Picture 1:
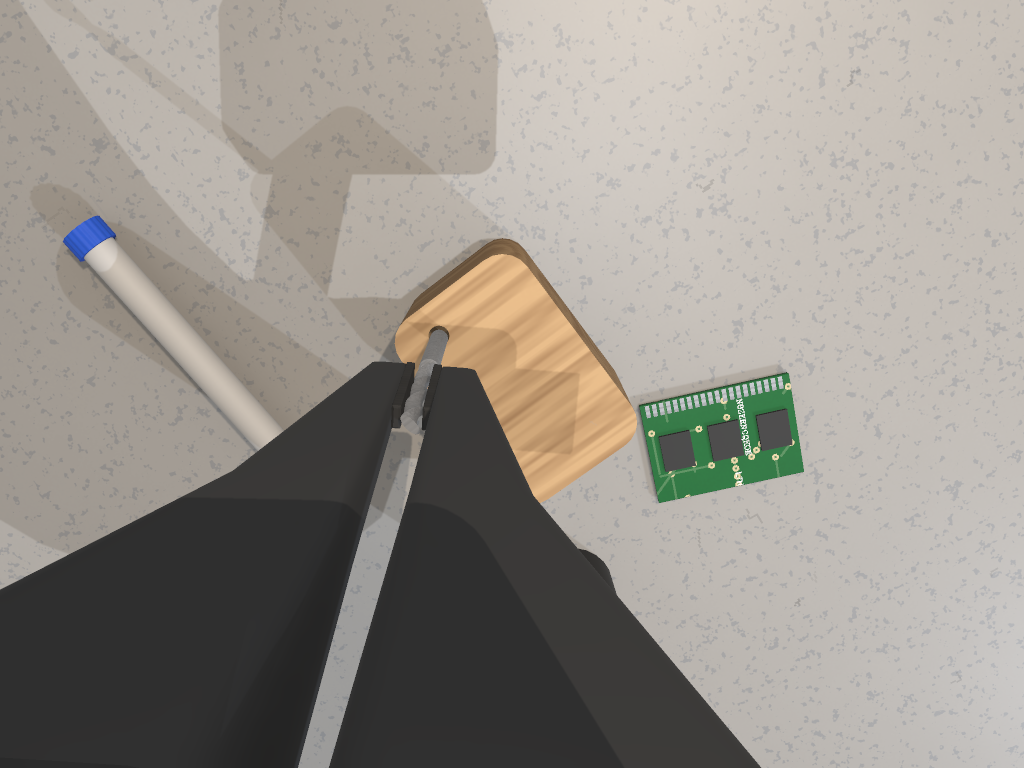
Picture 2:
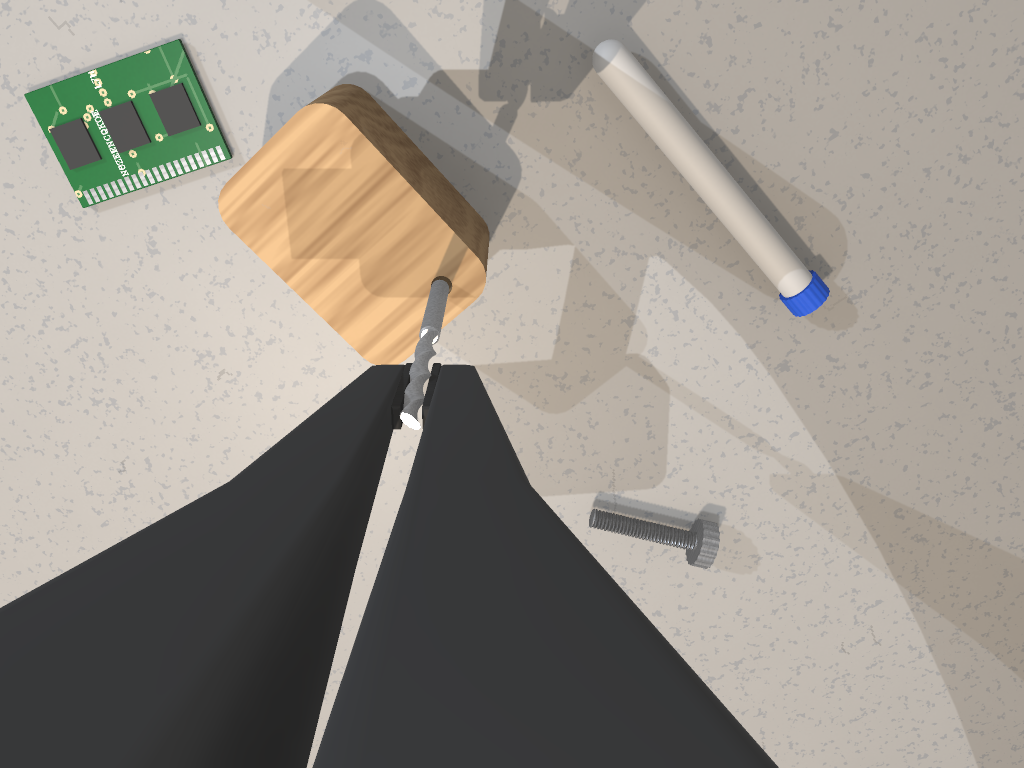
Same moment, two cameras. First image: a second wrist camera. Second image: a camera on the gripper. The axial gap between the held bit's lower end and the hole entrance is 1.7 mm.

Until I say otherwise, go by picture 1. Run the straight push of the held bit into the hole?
Yes. It's lined up and straight, so slide it straight in.
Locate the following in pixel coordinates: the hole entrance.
(438, 335)
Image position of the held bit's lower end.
(439, 338)
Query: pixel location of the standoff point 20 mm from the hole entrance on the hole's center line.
(432, 354)
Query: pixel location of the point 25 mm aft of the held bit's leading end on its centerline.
(430, 362)
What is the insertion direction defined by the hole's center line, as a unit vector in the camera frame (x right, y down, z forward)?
[-0.01, -0.26, 0.97]
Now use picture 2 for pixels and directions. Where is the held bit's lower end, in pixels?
(440, 287)
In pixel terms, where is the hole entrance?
(441, 286)
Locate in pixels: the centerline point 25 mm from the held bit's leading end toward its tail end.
(431, 326)
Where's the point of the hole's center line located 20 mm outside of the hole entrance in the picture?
(435, 315)
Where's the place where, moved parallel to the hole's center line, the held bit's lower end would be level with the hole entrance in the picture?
(440, 285)
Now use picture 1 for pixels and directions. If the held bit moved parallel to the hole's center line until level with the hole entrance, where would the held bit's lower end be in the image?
(439, 336)
